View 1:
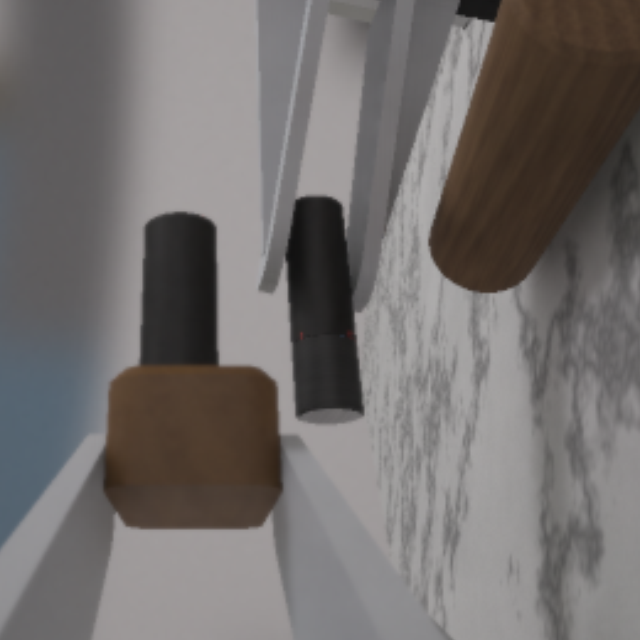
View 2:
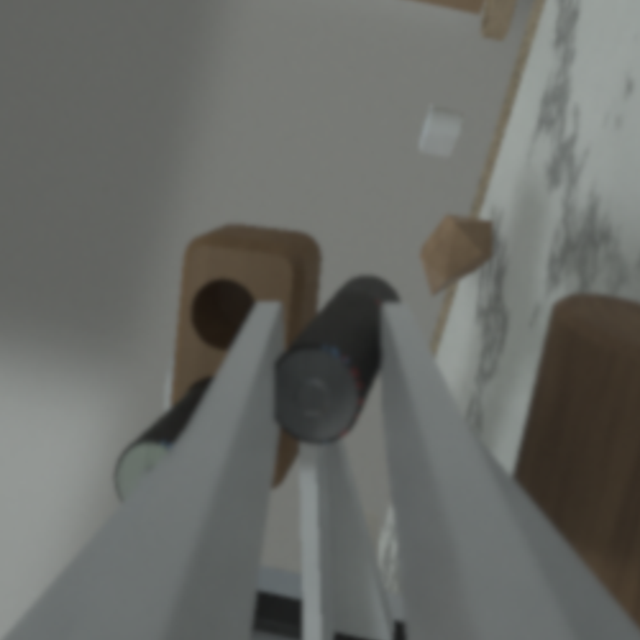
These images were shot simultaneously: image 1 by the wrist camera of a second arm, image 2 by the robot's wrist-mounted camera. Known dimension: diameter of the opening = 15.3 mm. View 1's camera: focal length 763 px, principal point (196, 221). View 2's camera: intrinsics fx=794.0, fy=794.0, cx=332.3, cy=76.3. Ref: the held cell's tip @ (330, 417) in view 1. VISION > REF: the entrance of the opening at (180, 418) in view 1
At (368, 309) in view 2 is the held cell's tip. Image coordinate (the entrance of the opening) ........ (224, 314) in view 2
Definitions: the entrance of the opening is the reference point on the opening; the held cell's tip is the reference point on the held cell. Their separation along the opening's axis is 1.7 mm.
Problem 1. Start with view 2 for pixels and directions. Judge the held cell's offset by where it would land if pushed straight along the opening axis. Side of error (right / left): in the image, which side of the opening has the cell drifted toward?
Right
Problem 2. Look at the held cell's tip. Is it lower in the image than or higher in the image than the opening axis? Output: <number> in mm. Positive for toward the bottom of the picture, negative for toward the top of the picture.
-3.0
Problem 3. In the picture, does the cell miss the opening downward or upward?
It misses upward in the picture.
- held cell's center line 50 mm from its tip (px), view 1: (312, 209)
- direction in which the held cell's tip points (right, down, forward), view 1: [0.00, 0.88, -0.48]
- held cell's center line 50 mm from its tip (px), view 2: (313, 394)
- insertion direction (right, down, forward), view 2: [0.20, 0.04, 0.98]
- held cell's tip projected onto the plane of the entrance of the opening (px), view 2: (369, 307)
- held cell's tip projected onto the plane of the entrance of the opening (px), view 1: (330, 425)
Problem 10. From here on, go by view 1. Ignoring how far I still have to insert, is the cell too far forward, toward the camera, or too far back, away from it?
It's too far back.
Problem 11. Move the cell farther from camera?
No
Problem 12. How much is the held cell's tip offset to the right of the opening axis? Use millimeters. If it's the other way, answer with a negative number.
30.6
